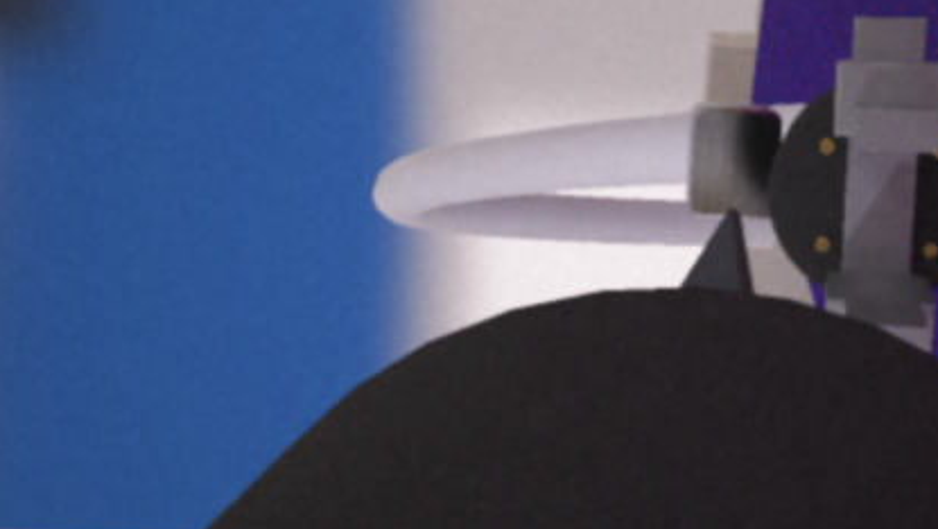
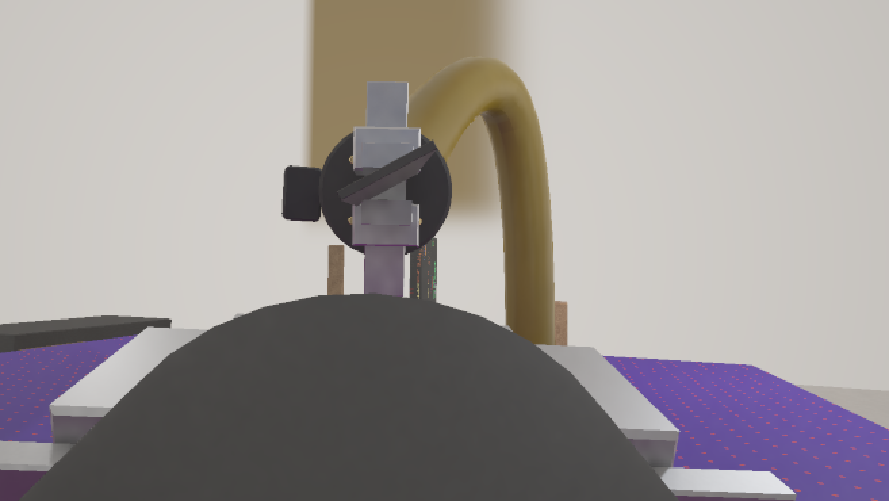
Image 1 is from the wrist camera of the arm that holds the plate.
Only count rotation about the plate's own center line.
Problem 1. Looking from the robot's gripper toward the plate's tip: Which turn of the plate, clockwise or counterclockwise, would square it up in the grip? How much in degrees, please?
counterclockwise, 29°
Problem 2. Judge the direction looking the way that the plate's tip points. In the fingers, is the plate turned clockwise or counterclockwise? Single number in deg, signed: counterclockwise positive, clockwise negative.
-29
